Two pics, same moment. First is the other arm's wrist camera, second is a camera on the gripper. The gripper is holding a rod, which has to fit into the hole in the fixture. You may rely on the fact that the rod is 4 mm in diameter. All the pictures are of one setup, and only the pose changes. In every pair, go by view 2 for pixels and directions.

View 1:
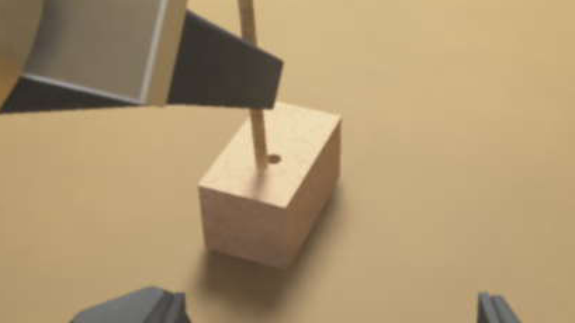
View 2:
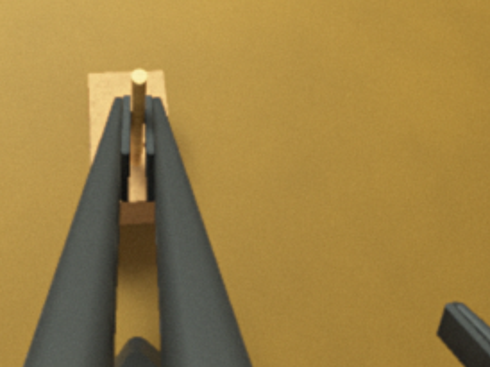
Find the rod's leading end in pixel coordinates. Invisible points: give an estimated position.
x=136, y=160
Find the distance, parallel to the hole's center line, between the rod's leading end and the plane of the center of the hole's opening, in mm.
1.7 mm

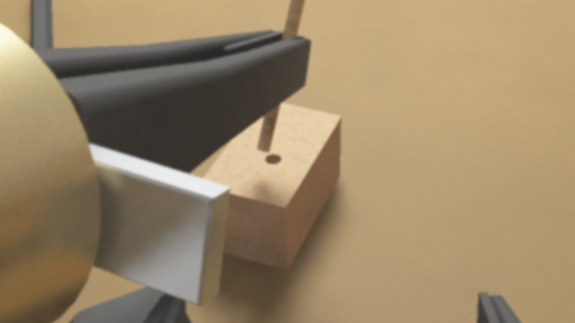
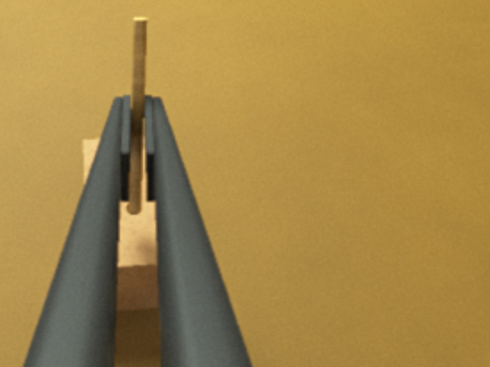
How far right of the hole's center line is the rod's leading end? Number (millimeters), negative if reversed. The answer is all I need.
0.3
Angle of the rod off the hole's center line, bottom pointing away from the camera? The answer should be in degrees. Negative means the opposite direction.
-30.2
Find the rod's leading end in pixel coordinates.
x=135, y=210
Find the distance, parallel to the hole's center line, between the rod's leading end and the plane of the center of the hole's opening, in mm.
7.9 mm

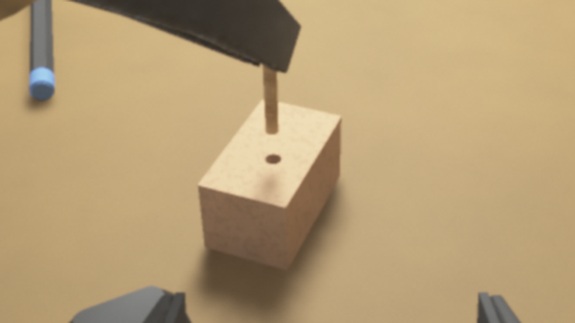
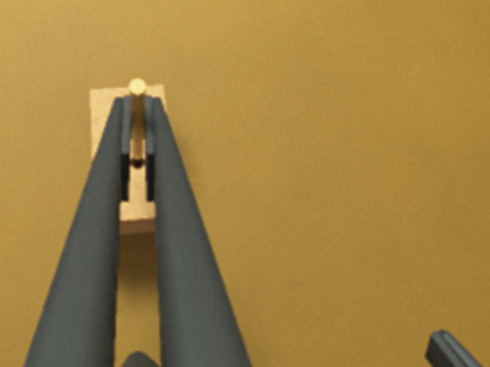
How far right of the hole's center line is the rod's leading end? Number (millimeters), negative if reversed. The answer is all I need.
0.0
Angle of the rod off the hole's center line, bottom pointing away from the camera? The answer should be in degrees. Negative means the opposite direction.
0.0
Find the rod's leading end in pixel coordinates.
x=137, y=153
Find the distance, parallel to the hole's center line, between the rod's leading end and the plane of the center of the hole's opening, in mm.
10.7 mm

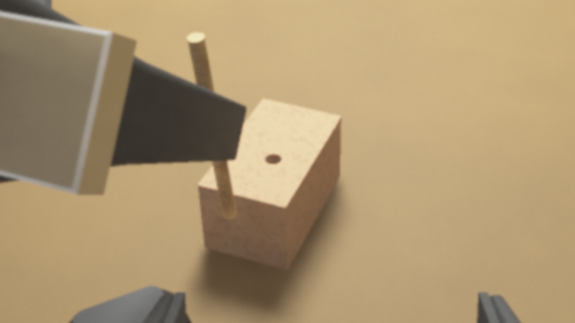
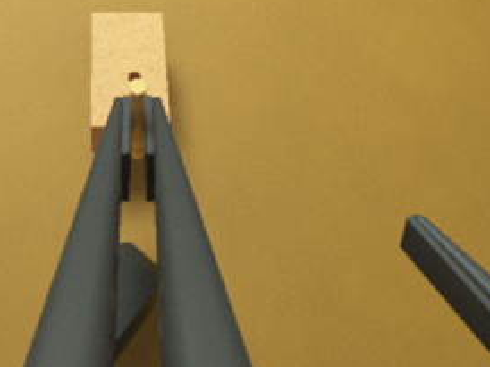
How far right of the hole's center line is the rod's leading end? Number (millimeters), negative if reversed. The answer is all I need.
4.6
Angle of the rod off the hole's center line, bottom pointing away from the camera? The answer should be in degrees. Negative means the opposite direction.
3.9
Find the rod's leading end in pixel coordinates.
x=137, y=153
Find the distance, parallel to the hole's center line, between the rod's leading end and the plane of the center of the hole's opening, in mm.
2.7 mm

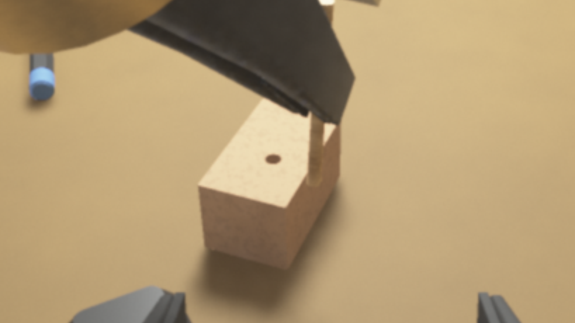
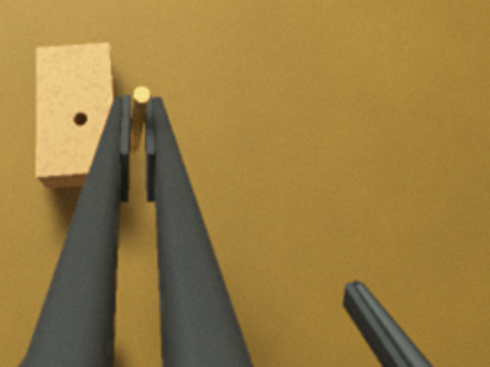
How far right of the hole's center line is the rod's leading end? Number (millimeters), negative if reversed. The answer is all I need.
19.0
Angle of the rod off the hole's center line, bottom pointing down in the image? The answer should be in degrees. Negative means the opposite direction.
1.2
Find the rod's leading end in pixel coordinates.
x=133, y=147
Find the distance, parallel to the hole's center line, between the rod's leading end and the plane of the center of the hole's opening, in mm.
6.6 mm
